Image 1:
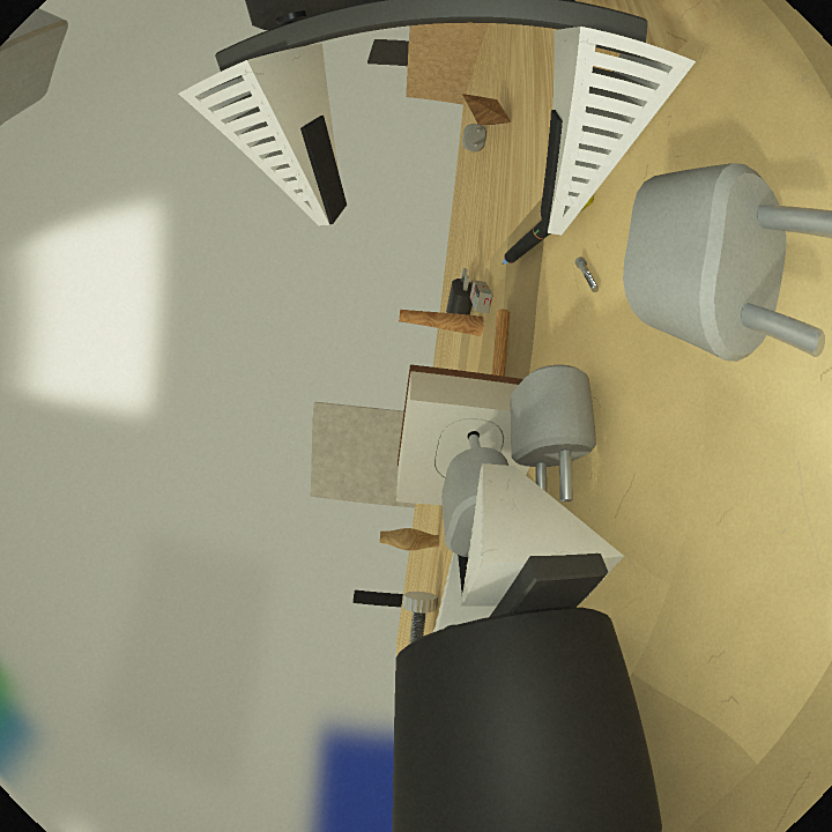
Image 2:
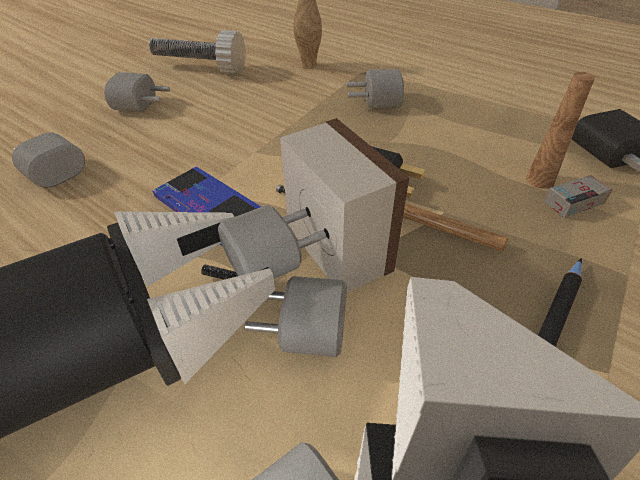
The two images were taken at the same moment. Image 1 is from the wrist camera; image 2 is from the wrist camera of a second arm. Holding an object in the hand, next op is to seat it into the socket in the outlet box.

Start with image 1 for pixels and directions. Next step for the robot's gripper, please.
It's lined up and straight, so slide it straight in.
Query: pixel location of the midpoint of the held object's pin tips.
(468, 454)
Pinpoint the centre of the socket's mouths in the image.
(468, 452)
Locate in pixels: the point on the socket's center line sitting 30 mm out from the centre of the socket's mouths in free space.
(478, 499)
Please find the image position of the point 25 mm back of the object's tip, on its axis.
(476, 492)
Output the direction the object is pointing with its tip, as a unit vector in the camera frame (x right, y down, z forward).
[0.00, -0.54, 0.84]
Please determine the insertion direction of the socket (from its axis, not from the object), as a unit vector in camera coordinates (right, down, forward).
[-0.01, -0.54, 0.84]
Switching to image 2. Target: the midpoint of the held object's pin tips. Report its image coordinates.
(315, 222)
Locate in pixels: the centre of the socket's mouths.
(317, 222)
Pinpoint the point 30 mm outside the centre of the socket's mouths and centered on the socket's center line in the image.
(263, 243)
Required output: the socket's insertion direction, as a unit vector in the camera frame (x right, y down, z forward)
[0.87, -0.37, 0.34]
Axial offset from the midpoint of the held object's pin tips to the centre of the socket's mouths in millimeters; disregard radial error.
1 mm
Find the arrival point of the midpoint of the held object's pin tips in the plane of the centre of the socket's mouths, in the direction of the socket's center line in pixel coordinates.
(317, 222)
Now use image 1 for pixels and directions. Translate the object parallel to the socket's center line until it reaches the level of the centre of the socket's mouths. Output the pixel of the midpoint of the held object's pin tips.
(468, 452)
